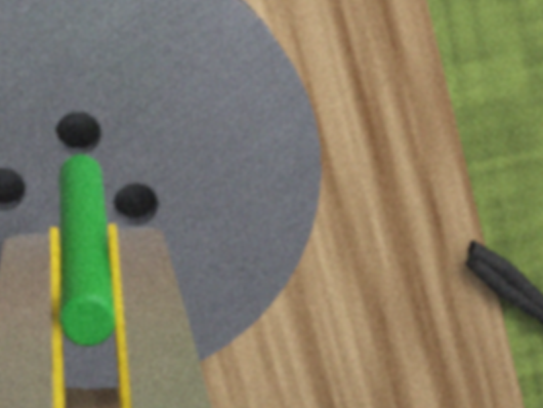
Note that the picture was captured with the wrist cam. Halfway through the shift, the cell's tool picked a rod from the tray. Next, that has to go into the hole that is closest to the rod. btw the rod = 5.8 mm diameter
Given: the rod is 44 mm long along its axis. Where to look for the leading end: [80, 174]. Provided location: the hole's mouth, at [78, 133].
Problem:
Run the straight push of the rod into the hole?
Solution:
Yes. It's lined up and straight, so guide it straight in.
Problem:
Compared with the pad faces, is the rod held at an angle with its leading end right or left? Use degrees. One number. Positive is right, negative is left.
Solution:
0
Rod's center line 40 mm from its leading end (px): [87, 304]
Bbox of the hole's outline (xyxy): [54, 111, 101, 155]
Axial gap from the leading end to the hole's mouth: 17.8 mm
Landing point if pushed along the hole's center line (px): [78, 133]
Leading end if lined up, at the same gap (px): [80, 174]
